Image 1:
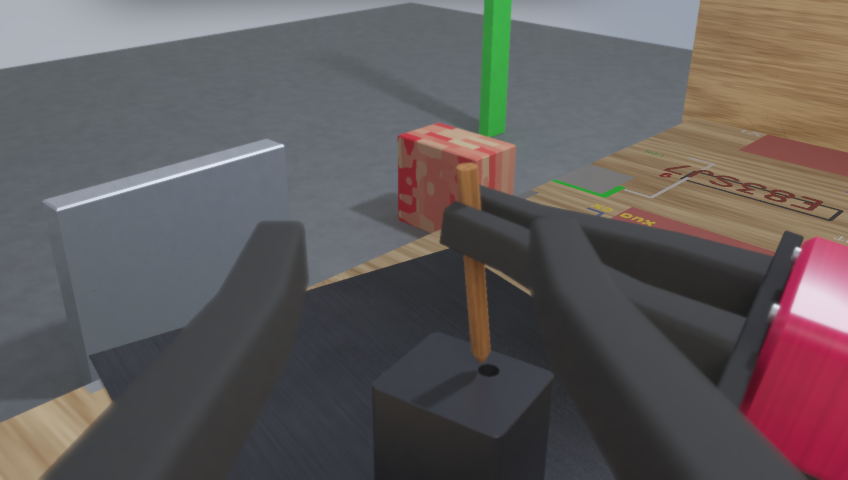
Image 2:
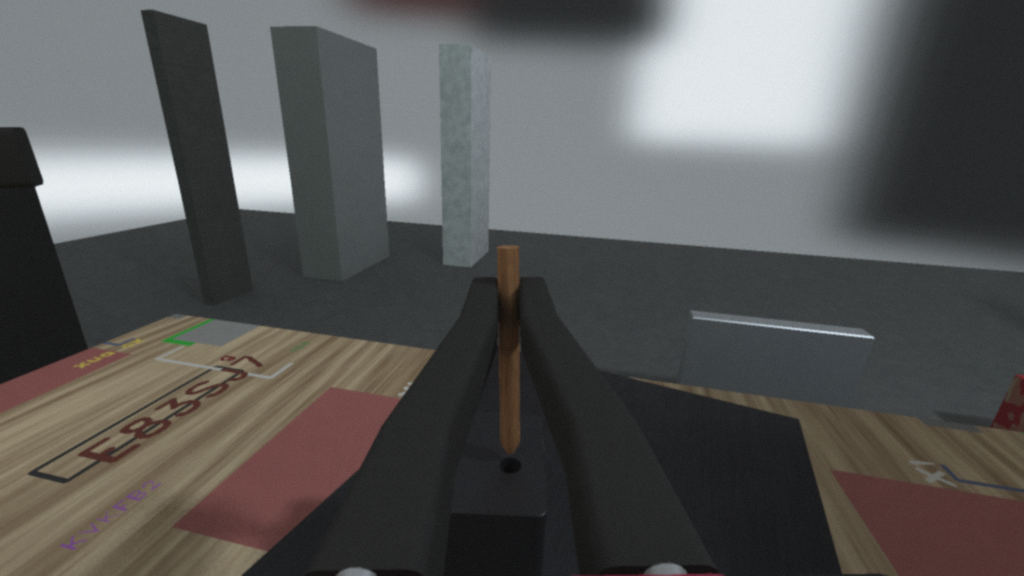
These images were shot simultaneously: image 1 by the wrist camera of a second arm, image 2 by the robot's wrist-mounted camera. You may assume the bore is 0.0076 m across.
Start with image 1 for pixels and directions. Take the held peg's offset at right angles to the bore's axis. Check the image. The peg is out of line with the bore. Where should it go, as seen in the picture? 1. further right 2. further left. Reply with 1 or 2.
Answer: 1
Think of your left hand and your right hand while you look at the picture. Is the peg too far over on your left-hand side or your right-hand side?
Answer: It's too far over on the left-hand side.
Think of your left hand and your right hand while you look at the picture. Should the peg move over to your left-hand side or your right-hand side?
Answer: It should move over to the right-hand side.
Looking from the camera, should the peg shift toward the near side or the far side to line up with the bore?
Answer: Near side
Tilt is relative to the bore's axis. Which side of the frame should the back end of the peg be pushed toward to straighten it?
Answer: Right
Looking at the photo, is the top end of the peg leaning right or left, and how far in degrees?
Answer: Left, 6°
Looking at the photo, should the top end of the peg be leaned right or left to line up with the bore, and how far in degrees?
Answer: Right, 6°
